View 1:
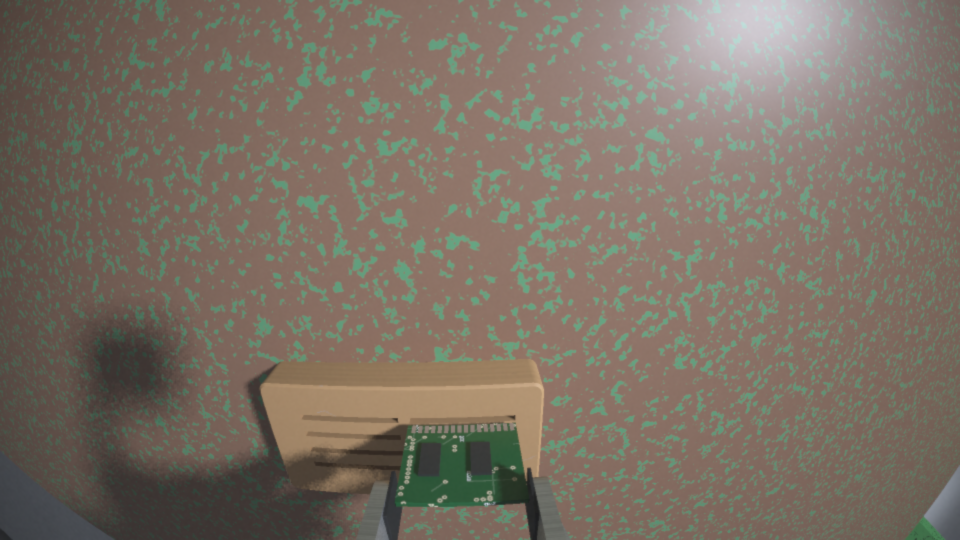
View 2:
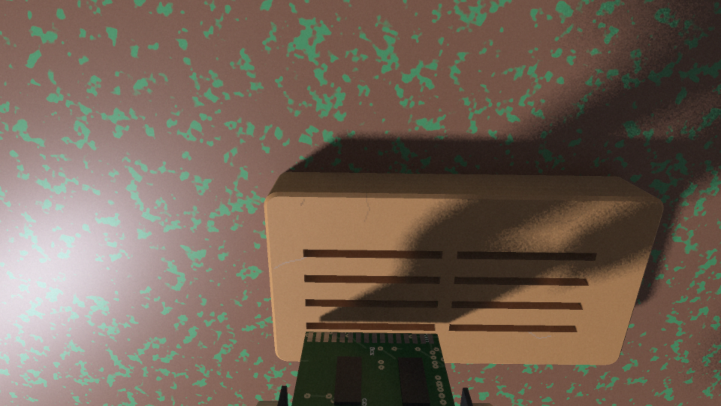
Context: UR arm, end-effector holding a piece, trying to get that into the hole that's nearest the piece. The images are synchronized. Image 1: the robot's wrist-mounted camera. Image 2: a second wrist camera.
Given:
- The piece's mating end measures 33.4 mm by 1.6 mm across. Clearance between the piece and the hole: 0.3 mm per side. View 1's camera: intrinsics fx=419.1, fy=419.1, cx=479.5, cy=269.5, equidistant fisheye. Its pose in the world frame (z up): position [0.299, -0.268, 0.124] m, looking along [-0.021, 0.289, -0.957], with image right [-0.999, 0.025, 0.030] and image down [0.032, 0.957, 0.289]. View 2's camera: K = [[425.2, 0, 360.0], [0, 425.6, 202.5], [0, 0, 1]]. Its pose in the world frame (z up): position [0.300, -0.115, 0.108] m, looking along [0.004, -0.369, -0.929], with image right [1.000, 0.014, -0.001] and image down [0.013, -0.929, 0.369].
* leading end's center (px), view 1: (461, 426)
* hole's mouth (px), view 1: (462, 420)
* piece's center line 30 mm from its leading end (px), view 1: (461, 496)
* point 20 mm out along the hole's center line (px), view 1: (461, 462)
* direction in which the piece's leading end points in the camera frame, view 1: [-0.03, -0.29, 0.96]
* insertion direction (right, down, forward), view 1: [-0.03, -0.29, 0.96]
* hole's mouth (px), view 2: (370, 326)
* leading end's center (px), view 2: (371, 334)
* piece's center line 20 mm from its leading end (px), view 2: (373, 397)
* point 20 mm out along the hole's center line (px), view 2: (372, 385)
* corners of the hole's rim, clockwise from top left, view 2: (306, 322), (435, 324), (435, 330), (306, 329)
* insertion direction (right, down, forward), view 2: [0.00, -0.37, 0.93]
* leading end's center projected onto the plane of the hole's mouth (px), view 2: (371, 326)
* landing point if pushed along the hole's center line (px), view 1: (461, 420)
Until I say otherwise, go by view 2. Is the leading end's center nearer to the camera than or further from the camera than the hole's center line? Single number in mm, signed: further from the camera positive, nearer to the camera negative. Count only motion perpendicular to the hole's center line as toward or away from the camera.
-0.1
